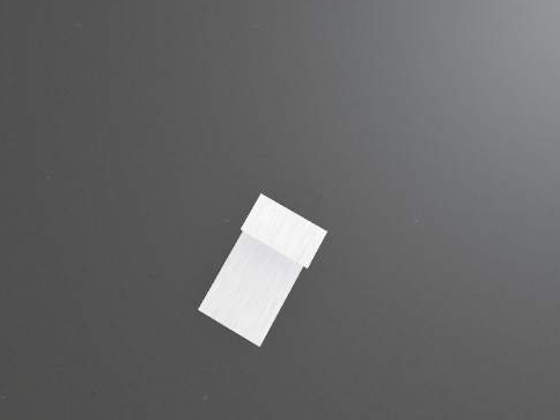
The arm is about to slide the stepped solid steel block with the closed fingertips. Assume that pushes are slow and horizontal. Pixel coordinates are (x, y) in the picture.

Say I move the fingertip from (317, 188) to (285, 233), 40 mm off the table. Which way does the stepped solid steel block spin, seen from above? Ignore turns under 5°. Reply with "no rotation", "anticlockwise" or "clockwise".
no rotation
